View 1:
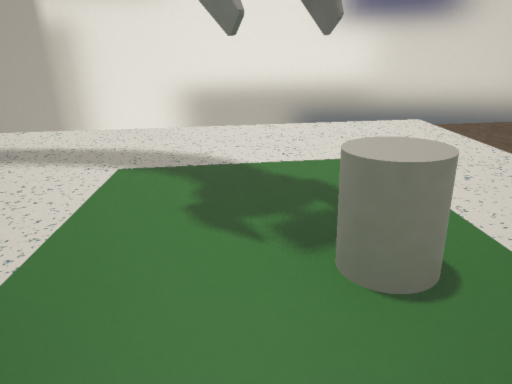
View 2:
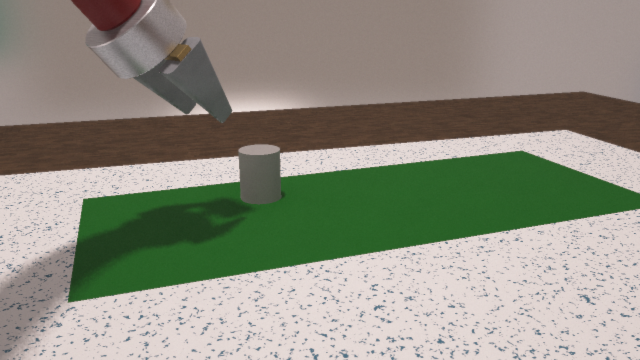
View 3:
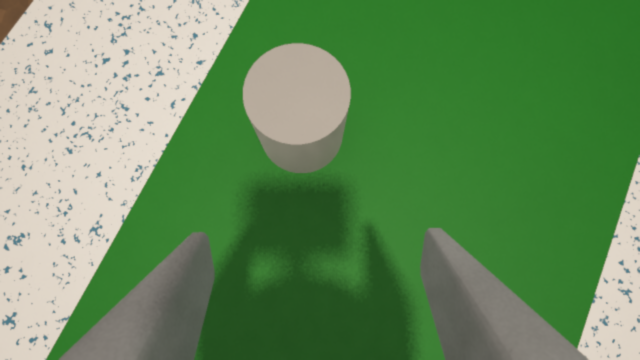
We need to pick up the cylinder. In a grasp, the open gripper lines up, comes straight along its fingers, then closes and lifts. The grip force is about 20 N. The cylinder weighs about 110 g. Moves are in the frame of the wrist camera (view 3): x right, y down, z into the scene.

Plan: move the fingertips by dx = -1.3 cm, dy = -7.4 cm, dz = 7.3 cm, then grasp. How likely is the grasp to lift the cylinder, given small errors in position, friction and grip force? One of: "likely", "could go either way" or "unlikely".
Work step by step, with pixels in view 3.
Open fingertips: (225, 68) and (355, 66)
Their height above the table: 6.0 cm
Way in: clear.
The fingers overlap it by 0.9 cm from their tips.
Width at the pads: 4.9 cm
Once gripped, the pads press on it head-on.
Weight: about 110 g
Center of mass: (299, 115)
The pads can hold that.
Answer: likely

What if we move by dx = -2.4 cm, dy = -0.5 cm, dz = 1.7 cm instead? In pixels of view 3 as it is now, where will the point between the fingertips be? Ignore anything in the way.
(243, 228)

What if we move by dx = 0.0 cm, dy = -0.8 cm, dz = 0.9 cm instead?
(317, 222)
